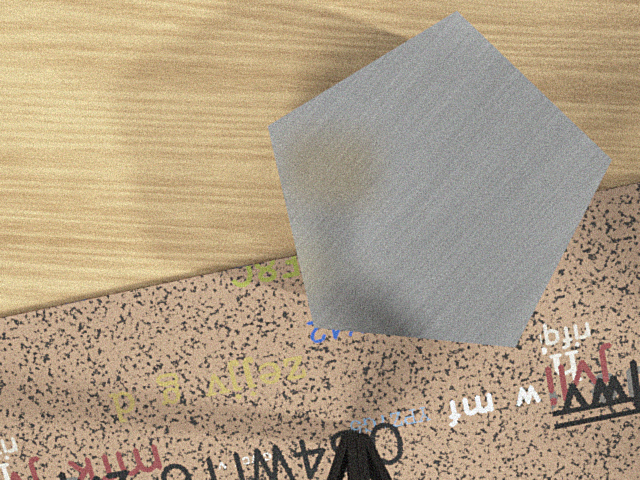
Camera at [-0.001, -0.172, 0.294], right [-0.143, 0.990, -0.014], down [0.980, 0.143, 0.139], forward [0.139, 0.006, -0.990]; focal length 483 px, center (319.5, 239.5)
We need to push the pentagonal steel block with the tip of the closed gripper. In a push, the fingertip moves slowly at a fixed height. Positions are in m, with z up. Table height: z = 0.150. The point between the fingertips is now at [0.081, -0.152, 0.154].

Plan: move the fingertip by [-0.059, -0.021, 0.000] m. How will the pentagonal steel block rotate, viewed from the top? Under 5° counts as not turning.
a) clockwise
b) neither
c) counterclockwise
a

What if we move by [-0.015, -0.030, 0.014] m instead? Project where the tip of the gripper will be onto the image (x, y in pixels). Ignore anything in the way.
[257, 404]

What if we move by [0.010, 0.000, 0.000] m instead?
[349, 474]
